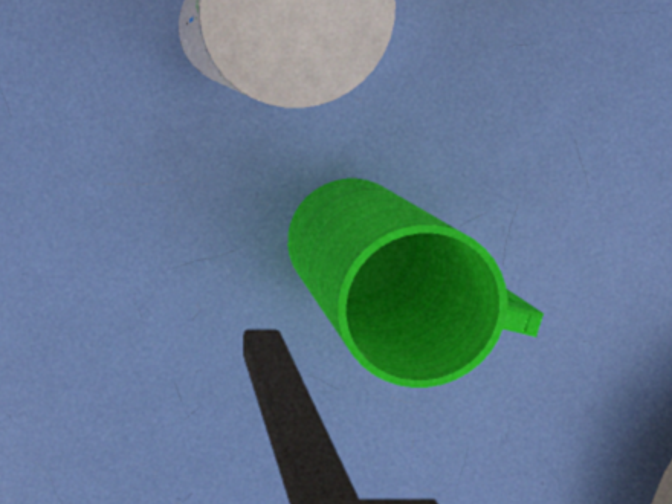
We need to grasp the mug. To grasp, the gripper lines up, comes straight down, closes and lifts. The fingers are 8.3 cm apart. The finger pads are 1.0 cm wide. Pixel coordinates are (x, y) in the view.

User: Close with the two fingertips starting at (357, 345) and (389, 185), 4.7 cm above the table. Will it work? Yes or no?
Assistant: Yes
